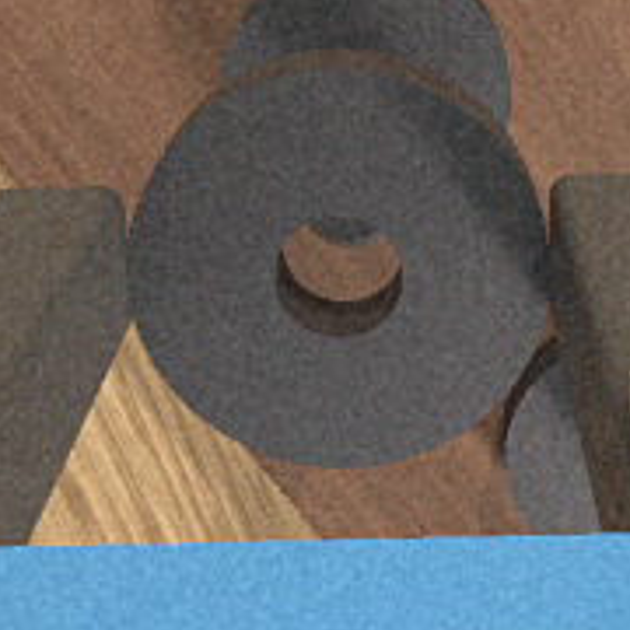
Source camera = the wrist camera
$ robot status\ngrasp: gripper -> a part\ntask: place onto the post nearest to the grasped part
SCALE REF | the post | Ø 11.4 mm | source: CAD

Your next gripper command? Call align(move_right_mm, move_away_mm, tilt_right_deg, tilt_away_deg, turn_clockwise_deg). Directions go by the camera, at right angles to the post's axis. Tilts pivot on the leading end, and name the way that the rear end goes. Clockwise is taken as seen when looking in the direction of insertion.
align(0.1, -0.2, 0, 0, 0)
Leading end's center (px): [343, 244]
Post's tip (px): [350, 205]
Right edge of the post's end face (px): [387, 210]
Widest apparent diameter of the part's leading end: 398 px
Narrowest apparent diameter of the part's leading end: 374 px
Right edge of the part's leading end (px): [539, 273]
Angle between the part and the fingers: 0 deg
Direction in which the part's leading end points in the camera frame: [0.01, -0.33, 0.94]
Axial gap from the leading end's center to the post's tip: 13 mm
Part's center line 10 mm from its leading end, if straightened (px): [338, 278]
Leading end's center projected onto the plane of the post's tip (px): [348, 206]
